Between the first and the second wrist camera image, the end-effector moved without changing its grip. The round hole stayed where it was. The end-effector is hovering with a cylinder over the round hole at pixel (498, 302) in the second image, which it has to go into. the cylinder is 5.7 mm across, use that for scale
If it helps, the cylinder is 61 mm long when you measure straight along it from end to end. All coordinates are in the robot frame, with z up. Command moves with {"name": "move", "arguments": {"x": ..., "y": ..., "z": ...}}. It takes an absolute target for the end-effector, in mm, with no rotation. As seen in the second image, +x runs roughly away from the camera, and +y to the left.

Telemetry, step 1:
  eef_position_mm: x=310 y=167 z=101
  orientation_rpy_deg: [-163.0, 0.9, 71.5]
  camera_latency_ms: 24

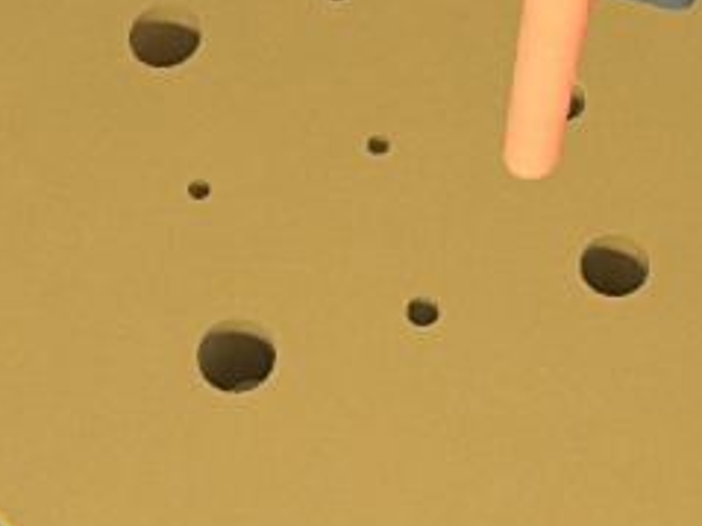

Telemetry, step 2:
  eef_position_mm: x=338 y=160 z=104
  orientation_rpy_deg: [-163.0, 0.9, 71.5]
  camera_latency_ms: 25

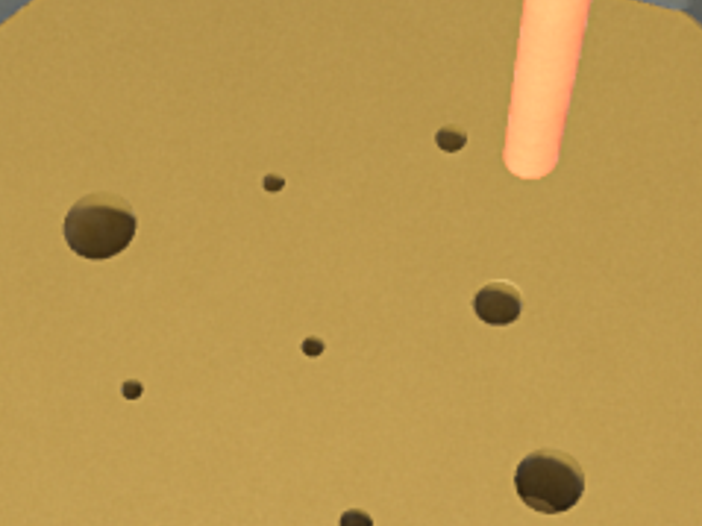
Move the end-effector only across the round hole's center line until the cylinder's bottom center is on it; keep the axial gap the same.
{"name": "move", "arguments": {"x": 336, "y": 161, "z": 104}}
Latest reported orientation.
[-163.0, 0.9, 71.5]
